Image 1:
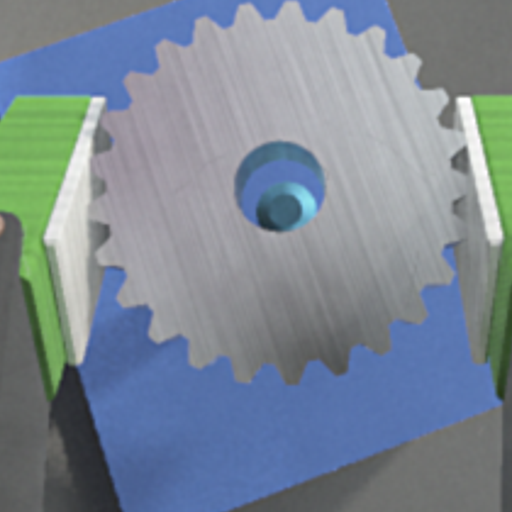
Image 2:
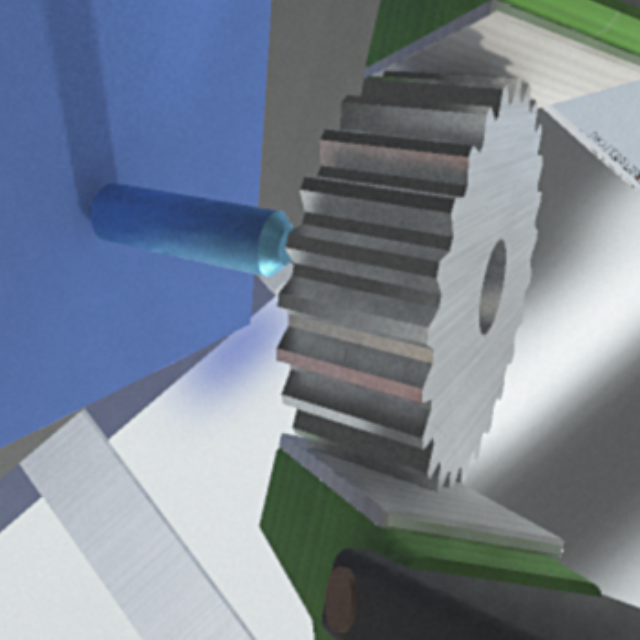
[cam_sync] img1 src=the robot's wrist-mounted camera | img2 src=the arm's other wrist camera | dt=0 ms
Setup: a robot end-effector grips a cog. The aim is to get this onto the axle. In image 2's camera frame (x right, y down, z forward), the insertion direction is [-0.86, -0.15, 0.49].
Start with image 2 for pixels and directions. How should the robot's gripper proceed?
It's lined up and straight, so guide it straight on.
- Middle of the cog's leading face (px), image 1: [283, 200]
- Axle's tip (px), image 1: [285, 210]
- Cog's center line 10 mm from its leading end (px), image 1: [280, 190]
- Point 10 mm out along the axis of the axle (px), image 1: [283, 201]
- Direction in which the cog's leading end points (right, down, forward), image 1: [-0.01, 0.20, 0.98]
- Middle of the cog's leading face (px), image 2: [369, 262]
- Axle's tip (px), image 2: [288, 246]
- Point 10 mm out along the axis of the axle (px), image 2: [363, 261]
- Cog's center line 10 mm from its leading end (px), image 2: [455, 279]
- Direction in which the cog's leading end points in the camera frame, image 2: [-0.85, -0.16, 0.50]
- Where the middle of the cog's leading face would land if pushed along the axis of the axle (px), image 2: [288, 246]
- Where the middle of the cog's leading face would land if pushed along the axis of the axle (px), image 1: [285, 210]
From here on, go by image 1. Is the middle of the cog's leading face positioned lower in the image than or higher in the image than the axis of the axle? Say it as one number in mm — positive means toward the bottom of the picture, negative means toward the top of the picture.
0.0
